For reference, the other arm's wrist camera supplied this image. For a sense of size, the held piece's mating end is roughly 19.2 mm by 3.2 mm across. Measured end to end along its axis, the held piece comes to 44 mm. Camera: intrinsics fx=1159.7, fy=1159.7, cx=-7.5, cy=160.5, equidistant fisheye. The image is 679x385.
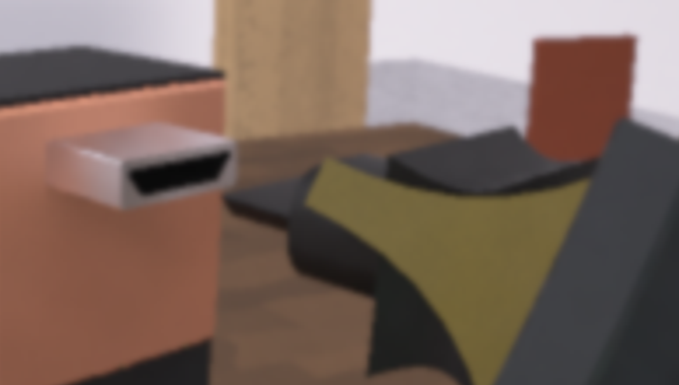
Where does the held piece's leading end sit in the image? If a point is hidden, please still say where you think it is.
[267, 194]
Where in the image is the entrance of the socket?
[181, 174]
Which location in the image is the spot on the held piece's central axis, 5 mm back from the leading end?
[296, 202]
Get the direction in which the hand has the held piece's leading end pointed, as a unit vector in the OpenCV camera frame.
[-0.58, -0.19, 0.79]
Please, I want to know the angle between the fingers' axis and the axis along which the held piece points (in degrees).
9.6°
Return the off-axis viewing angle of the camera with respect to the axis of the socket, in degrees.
46.7°
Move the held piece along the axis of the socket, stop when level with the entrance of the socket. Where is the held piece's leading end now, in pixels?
[181, 170]
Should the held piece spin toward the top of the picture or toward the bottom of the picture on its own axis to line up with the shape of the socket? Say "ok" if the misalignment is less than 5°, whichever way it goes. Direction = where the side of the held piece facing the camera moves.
ok
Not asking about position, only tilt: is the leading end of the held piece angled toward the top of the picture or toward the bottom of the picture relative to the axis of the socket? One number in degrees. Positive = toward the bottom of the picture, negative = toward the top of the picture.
-0.1
